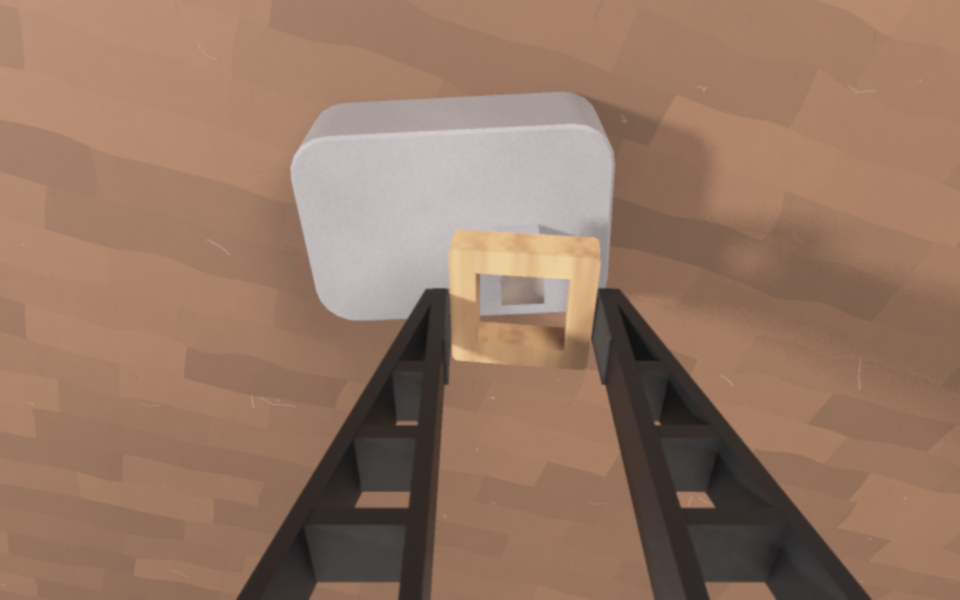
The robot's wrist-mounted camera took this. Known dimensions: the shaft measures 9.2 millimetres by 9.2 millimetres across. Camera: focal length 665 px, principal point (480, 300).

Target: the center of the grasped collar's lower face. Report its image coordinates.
(523, 291)
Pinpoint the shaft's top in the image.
(522, 286)
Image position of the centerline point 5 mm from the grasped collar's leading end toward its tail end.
(521, 306)
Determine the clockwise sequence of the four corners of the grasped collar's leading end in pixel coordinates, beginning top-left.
(453, 228), (600, 237), (586, 347), (457, 337)
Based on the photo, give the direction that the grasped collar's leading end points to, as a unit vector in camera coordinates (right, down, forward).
[0.12, -0.61, 0.78]
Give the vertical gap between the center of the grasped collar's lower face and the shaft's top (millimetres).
3.8 mm
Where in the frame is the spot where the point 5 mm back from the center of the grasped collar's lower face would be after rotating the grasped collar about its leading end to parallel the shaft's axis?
(525, 304)
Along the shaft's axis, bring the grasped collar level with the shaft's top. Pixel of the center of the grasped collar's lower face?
(522, 281)
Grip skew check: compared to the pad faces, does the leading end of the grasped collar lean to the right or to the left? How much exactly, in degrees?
right, 7°
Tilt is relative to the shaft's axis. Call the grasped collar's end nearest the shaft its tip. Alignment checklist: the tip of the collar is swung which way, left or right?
right
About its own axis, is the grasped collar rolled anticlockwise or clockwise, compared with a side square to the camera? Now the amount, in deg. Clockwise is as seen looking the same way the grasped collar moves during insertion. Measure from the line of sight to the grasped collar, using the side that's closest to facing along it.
anticlockwise, 3°
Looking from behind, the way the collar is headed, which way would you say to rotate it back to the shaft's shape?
Counterclockwise.
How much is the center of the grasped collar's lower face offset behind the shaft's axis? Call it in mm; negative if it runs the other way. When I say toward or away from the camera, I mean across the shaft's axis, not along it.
-1.4
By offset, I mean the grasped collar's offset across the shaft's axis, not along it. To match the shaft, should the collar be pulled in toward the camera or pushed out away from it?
Pushed out
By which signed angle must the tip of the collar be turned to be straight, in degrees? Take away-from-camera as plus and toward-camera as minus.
+3°
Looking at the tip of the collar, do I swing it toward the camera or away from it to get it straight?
Away
